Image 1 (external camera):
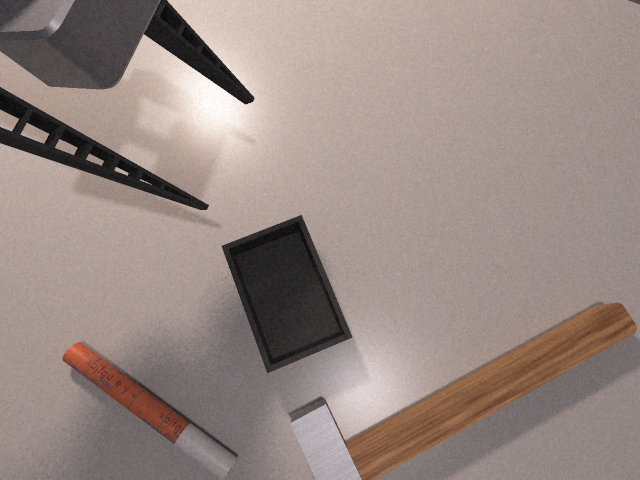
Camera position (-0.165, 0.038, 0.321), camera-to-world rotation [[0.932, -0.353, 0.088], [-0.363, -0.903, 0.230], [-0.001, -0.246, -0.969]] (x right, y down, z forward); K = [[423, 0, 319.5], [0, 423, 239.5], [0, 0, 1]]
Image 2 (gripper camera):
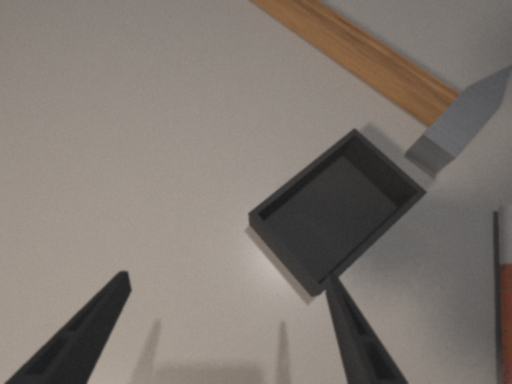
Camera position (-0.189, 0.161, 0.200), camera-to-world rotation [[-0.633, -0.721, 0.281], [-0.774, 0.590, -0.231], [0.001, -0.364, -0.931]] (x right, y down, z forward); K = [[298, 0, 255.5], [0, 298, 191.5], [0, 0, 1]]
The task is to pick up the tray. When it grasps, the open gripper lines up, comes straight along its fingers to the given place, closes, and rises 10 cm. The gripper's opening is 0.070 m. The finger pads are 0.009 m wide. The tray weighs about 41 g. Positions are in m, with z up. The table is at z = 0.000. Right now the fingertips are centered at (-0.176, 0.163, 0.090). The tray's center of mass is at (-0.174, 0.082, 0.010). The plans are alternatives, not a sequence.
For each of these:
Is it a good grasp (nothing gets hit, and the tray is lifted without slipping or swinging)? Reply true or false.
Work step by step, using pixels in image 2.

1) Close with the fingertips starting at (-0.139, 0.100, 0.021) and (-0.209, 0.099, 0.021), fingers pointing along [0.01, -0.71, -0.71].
Open fingertips: (279, 182) and (358, 266)
Their height above the table: 0.021 m
Way in: clear.
The fingers overlap it by 0.012 m from their tips.
Width at the pads: 0.061 m
Once gripped, the pads press on it head-on.
Weight: about 41 g
Center of mass: (332, 211)
The pads can hold that.
Answer: true

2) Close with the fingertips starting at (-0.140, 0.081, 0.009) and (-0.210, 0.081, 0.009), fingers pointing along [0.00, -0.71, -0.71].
Open fingertips: (298, 173) and (372, 251)
Their height above the table: 0.009 m
Way in: clear.
The fingers overlap it by 0.030 m from their tips.
Width at the pads: 0.062 m
Once gripped, the pads press on it head-on.
Weight: about 41 g
Center of mass: (332, 211)
The pads can hold that.
Answer: true

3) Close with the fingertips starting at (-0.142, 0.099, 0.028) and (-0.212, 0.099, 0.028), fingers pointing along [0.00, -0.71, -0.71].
Open fingertips: (284, 179) and (366, 267)
Their height above the table: 0.028 m
Way in: clear.
The fingers overlap it by 0.002 m from their tips.
Width at the pads: 0.061 m
Once gripped, the pads press on it head-on.
Weight: about 41 g
Center of mass: (332, 211)
The pads can hold that.
Answer: true

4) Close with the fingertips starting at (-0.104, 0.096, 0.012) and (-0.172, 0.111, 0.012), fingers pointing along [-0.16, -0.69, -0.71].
Open fingertips: (251, 148) and (298, 234)
Their height above the table: 0.012 m
Way in: a finger hits the tray at (275, 243).
Answer: false

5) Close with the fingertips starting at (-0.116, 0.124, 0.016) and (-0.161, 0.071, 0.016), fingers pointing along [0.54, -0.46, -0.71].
Open fingertips: (228, 181) and (332, 182)
Their height above the table: 0.016 m
Way in: clear.
The fingers overlap it by 0.020 m from their tips.
Width at the pads: 0.032 m
Once gripped, the pads press on it head-on.
Weight: about 41 g
Center of mass: (332, 211)
The pads can hold that.
Answer: true
